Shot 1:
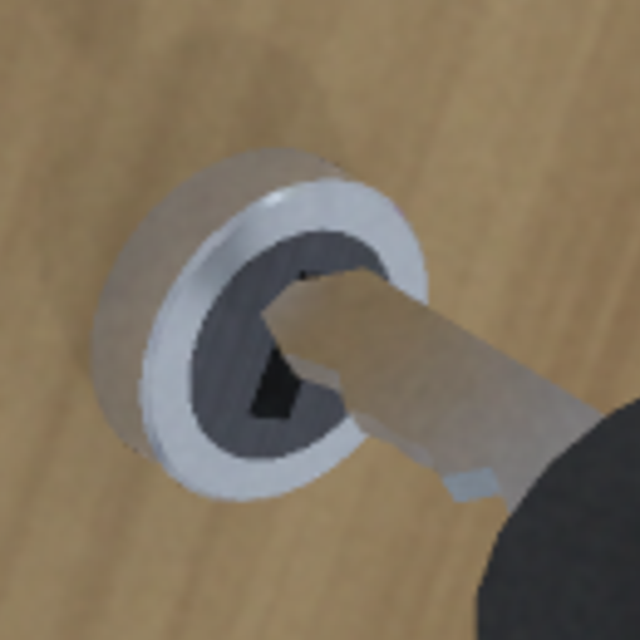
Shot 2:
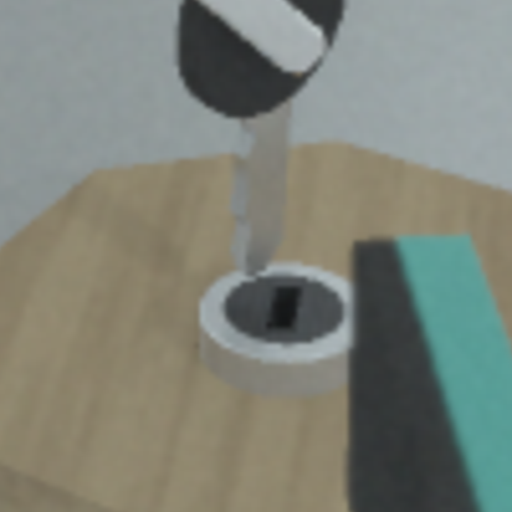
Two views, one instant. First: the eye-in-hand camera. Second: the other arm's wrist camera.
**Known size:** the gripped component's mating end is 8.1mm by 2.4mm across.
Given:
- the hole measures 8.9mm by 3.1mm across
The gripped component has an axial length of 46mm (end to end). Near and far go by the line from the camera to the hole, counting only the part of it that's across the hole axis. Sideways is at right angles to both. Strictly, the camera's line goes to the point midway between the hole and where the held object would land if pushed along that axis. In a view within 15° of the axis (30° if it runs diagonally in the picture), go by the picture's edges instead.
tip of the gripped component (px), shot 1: [286, 311]
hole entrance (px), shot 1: [293, 346]
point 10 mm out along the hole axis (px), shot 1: [404, 420]
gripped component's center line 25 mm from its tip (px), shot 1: [599, 511]
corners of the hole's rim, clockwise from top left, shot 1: [299, 270], [340, 276], [287, 420], [246, 416]
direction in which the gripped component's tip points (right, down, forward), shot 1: [-0.72, -0.41, 0.57]
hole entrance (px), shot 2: [284, 308]
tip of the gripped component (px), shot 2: [251, 269]
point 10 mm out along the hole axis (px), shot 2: [285, 235]
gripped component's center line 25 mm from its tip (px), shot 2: [260, 82]
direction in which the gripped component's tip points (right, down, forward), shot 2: [-0.01, 0.90, 0.43]
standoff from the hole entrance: 2.9 mm
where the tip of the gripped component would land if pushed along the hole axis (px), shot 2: [250, 291]
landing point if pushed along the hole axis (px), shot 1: [254, 290]
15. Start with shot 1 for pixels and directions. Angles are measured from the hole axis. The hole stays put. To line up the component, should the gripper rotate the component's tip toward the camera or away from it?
Rotate the tip 1.9° away from the camera.
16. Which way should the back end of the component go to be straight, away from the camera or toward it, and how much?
Toward the camera, 1.9 degrees.
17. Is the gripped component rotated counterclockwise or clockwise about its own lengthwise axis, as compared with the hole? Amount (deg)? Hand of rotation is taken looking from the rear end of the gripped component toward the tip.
clockwise, 35.5°
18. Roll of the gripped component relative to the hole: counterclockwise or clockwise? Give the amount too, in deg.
clockwise, 35.5°
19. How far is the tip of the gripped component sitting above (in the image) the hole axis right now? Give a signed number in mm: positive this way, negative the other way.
1.4
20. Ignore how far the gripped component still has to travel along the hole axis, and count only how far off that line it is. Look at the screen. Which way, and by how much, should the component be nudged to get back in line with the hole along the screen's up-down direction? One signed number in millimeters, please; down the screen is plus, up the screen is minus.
+1.4 mm
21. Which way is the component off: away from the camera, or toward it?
toward
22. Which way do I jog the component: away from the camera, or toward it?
away
